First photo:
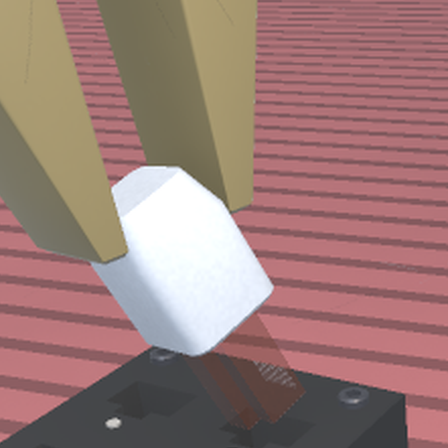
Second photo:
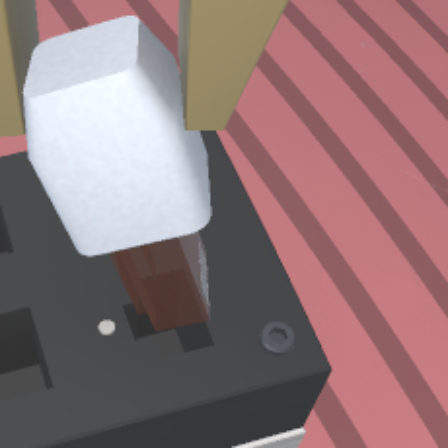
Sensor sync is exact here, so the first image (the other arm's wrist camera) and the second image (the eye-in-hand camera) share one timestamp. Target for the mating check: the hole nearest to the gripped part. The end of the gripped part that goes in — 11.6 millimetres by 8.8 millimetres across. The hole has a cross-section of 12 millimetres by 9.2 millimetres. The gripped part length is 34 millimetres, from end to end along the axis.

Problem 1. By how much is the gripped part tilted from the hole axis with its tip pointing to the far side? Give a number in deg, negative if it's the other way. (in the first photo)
3
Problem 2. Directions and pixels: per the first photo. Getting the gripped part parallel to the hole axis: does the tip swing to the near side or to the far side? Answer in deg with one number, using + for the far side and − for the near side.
-3
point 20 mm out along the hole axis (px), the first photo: x=248, y=295
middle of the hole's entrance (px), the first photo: x=267, y=426
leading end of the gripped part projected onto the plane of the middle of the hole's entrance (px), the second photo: x=180, y=306
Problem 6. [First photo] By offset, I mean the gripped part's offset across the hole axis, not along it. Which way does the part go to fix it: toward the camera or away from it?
Toward the camera, 1.3 mm.
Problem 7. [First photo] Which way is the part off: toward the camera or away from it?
Away from the camera, 1.3 mm.
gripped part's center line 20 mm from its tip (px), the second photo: x=130, y=166
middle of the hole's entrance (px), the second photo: x=172, y=312
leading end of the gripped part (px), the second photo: x=182, y=291
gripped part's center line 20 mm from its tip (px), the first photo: x=191, y=287
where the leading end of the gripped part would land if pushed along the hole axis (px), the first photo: x=269, y=421
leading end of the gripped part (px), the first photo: x=266, y=401
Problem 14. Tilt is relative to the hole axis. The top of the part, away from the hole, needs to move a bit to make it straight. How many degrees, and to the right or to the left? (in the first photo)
22° to the right
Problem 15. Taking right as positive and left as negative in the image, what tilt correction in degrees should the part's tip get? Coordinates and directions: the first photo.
-22°
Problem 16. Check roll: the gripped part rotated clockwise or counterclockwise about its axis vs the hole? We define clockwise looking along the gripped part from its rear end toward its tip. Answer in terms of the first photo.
clockwise
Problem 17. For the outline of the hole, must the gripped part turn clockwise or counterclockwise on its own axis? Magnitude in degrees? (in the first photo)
17° counterclockwise
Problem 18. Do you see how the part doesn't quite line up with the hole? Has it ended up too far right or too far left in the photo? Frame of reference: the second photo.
It's ended up too far right.
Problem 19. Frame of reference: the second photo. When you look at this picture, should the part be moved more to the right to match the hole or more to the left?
left
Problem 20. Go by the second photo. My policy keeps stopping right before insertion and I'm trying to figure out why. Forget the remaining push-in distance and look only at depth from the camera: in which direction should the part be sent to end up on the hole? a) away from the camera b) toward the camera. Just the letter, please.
b
